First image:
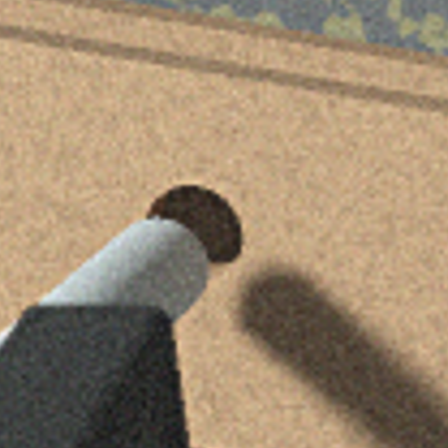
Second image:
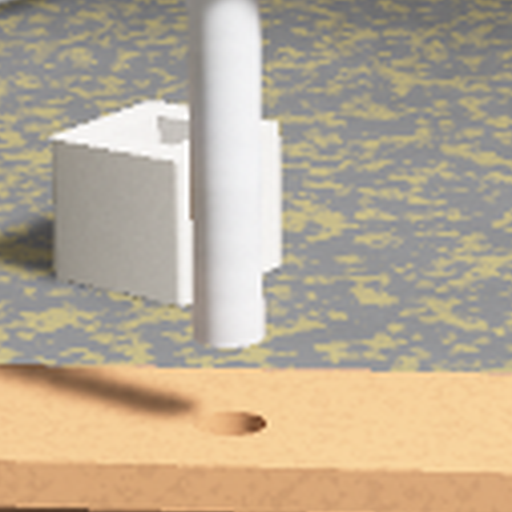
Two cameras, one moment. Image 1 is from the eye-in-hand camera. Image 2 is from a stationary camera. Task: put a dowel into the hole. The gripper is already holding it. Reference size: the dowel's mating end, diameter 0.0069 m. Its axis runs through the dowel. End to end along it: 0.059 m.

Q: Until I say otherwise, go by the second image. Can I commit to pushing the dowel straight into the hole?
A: Yes. It's lined up and straight, so push it straight in.
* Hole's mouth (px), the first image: [193, 233]
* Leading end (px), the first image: [160, 266]
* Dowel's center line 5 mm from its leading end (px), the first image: [140, 284]
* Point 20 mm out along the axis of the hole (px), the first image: [115, 304]
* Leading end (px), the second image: [228, 336]
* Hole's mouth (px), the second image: [229, 423]
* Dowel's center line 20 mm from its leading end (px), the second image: [224, 142]
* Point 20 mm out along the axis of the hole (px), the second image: [226, 232]
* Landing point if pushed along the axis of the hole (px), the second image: [229, 423]
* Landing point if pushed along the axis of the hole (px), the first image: [194, 235]
